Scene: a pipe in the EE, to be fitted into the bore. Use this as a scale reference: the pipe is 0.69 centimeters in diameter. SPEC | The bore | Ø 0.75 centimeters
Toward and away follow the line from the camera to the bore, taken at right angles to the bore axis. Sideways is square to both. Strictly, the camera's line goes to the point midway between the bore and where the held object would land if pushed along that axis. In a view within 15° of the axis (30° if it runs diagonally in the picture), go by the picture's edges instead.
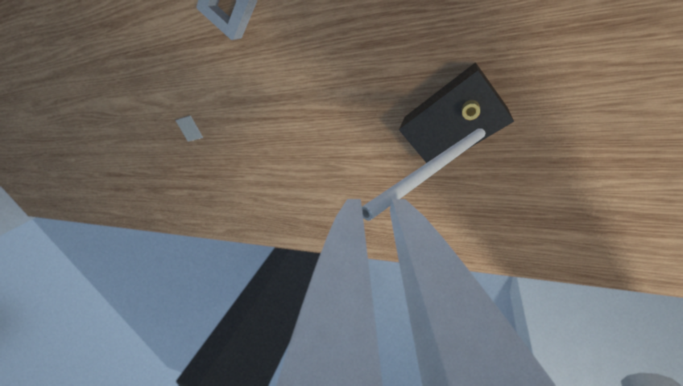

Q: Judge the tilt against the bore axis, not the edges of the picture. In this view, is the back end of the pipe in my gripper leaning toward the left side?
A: Yes

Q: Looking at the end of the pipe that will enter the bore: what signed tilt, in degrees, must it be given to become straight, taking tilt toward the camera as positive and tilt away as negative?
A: 10°

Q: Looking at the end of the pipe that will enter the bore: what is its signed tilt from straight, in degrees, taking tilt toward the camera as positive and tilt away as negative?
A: -10°

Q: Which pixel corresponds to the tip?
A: (479, 133)

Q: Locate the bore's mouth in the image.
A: (471, 112)

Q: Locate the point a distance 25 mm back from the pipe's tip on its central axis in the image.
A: (464, 144)

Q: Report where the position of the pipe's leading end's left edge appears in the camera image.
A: (474, 133)

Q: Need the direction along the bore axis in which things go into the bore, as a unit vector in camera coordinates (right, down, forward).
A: [0.32, -0.54, 0.78]

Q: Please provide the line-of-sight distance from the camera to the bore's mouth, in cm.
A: 26.3 cm

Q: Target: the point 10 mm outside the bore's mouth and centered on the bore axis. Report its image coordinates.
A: (471, 116)

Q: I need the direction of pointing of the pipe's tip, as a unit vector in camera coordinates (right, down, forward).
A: [0.69, -0.41, 0.60]

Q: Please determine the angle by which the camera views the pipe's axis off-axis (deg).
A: 25

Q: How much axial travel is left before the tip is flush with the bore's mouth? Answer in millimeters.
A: Can't tell exactly from this far: roughly 29 to 56 mm. A closer look would settle it.

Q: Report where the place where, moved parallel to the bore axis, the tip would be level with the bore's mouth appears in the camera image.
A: (476, 112)
